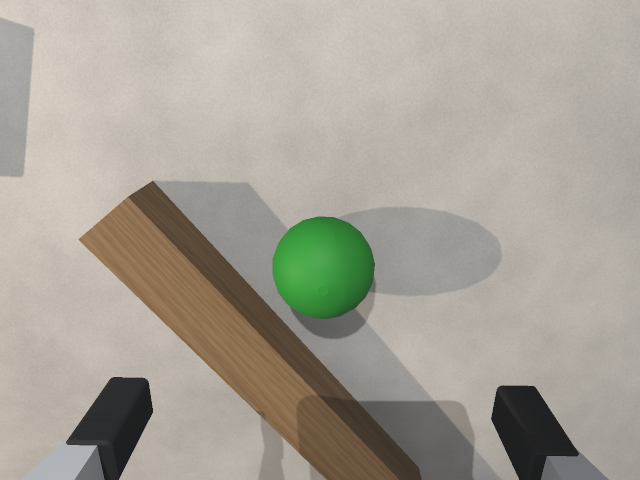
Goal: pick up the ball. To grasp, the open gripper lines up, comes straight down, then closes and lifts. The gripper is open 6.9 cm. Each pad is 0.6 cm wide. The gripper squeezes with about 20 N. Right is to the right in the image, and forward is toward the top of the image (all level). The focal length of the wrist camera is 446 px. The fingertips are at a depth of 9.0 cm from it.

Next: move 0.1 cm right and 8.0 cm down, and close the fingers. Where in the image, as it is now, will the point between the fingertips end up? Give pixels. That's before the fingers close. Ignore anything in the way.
(325, 250)

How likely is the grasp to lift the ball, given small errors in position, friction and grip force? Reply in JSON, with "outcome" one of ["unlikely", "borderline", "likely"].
{"outcome": "borderline"}

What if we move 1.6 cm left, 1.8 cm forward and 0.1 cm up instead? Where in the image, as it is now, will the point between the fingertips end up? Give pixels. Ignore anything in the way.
(234, 321)

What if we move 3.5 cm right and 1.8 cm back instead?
(482, 468)

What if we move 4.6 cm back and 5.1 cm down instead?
(323, 403)

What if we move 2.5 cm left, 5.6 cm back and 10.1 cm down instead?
(270, 343)

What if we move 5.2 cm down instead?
(323, 282)

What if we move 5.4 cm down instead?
(323, 280)

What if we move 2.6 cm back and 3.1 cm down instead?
(322, 397)
